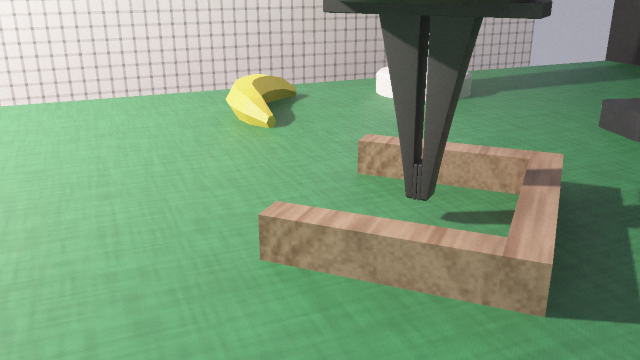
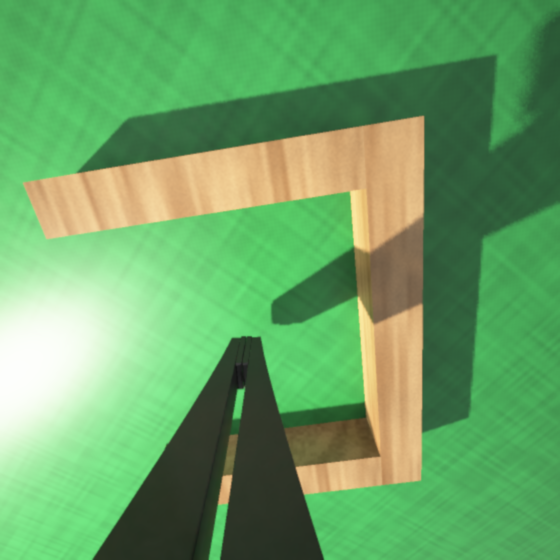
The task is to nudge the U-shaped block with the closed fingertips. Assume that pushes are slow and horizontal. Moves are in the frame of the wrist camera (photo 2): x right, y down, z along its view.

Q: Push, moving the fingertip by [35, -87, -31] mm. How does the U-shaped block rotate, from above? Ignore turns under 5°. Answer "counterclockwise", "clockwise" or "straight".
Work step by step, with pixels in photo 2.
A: The push goes from [247, 347] to [372, 36].
In photo 2, it goes mostly up.
The center of mass is at [302, 339].
The push's line passes left of the center of mass.
Pushing up, left of the center of mass, turns it clockwise.
Answer: clockwise
